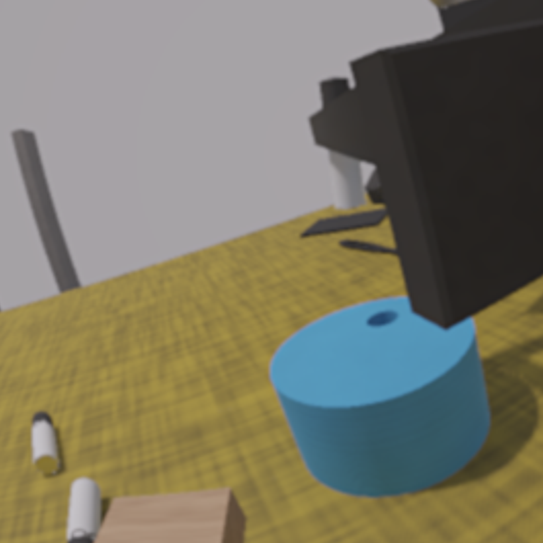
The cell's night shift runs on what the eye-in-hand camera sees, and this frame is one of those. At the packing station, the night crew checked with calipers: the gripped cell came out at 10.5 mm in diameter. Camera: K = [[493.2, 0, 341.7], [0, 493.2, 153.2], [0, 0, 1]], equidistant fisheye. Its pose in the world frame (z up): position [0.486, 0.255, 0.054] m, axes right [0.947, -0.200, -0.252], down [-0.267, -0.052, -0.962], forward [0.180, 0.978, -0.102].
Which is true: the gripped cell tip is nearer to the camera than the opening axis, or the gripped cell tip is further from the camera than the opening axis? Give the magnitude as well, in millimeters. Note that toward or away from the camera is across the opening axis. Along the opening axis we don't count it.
10.4 mm further
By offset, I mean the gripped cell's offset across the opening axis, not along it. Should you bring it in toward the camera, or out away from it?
In toward the camera
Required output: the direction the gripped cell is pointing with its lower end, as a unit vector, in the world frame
[-0.14, -0.08, -0.99]
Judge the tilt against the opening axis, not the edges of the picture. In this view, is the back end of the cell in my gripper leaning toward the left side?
No
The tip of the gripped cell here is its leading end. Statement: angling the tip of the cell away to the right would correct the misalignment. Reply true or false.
true
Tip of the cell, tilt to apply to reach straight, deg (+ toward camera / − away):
-6°
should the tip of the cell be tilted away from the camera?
yes
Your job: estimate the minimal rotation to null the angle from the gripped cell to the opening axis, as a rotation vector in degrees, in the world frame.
[5, -8, 0]
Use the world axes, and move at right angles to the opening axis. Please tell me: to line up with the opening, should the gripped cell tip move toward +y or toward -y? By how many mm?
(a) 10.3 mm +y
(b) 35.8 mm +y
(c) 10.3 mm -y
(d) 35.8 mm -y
c
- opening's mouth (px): (382, 318)
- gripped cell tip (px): (350, 206)
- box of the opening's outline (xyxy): [366, 310, 398, 326]
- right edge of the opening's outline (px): (398, 314)
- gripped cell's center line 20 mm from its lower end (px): (343, 148)
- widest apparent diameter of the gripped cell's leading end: 29 px
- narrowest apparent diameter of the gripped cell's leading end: 3 px
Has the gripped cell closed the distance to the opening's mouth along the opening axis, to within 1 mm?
no
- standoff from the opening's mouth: 38.9 mm
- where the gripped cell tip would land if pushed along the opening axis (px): (377, 307)
